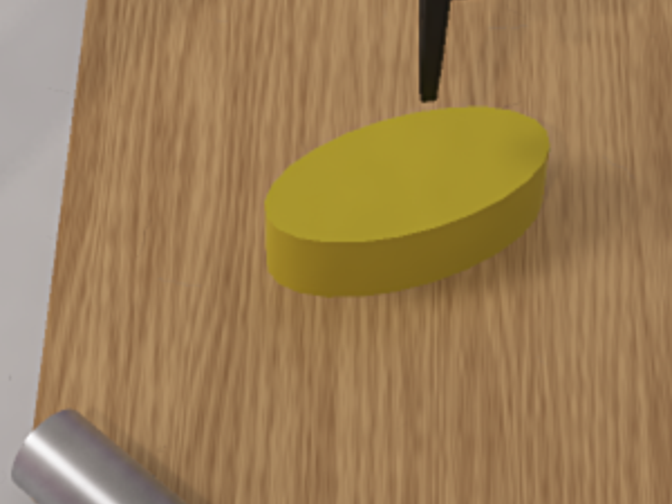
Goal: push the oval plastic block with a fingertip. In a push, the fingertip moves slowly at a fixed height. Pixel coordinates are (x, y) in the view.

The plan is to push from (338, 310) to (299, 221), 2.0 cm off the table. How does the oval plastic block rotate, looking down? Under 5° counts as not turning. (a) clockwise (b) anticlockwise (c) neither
a
